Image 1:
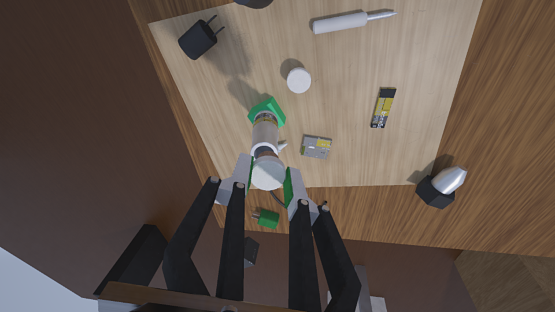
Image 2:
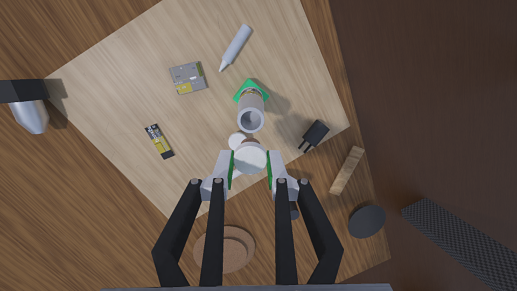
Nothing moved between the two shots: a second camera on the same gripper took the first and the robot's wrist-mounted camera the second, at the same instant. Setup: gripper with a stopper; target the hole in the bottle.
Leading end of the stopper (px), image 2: (250, 146)
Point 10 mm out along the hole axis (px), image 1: (263, 160)
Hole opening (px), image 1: (264, 154)
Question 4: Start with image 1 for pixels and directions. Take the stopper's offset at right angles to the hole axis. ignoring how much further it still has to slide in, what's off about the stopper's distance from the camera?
it's too close
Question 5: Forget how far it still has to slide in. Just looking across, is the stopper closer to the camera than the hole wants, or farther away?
closer
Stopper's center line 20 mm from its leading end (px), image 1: (267, 173)
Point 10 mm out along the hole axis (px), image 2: (250, 124)
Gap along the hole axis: 0.029 m
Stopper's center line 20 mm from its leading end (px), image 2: (250, 158)
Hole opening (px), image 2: (250, 120)
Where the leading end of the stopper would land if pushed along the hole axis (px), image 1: (268, 143)
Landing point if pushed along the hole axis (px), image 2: (250, 132)
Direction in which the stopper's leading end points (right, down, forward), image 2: [-0.03, -0.51, 0.86]
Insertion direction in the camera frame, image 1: [-0.02, -0.53, 0.85]
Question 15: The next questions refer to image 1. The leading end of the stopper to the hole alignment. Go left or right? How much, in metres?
Left, 0.004 m
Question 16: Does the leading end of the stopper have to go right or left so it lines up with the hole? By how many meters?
Left, 0.004 m
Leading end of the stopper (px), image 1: (268, 160)
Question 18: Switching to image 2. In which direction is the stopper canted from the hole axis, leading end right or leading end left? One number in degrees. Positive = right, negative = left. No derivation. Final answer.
0
